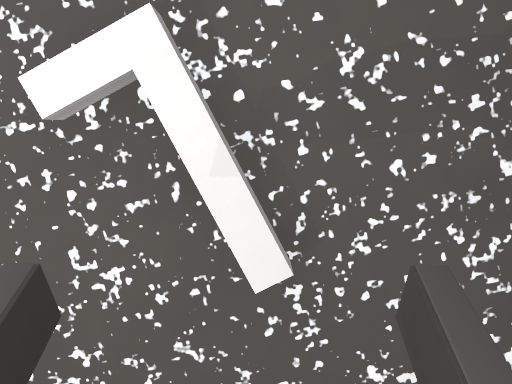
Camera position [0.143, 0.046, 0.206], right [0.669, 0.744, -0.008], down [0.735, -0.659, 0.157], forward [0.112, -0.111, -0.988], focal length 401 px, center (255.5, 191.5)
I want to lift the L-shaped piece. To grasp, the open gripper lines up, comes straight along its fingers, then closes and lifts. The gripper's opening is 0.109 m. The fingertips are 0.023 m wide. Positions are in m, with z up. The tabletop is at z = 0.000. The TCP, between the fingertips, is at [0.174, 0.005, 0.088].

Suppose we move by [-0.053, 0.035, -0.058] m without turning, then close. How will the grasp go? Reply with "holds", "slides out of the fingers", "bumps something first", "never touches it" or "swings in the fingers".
never touches it
